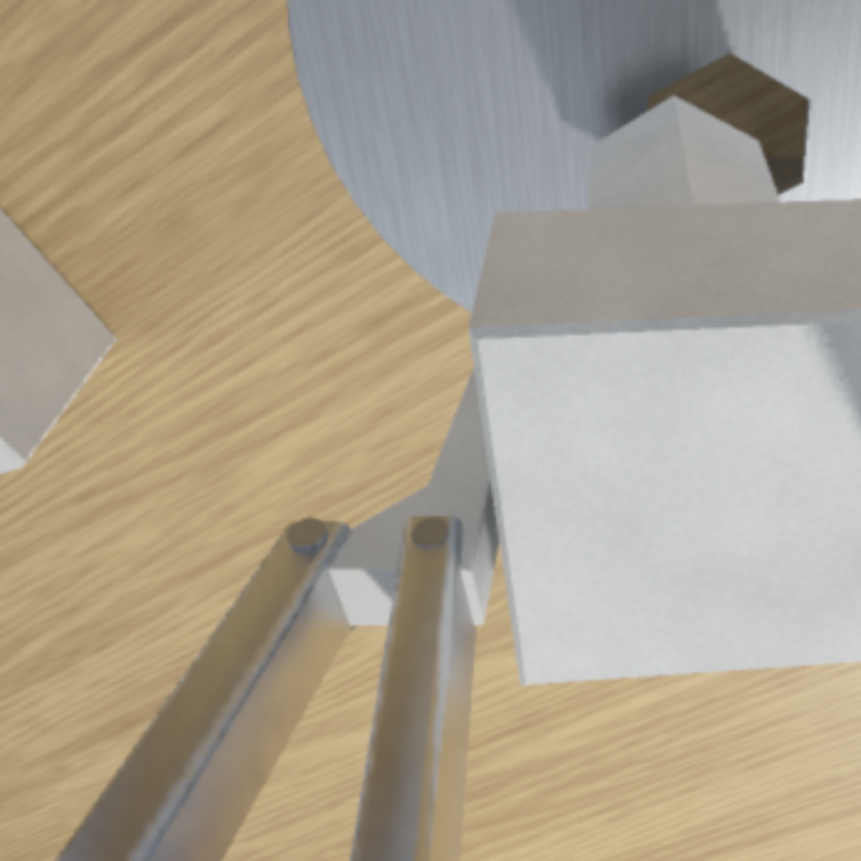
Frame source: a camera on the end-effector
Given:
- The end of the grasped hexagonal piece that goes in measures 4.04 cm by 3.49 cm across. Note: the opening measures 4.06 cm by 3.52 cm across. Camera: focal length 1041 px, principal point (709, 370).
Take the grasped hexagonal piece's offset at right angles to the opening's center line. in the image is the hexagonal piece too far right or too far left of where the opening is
too far left
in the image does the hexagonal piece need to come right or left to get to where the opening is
right
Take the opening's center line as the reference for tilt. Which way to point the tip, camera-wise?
Toward the camera.
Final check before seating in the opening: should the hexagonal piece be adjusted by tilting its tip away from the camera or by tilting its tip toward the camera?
It should be adjusted by tilting its tip 7° toward the camera.
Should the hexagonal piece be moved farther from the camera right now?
No
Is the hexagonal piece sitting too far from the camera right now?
Yes
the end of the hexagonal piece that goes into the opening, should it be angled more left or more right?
right
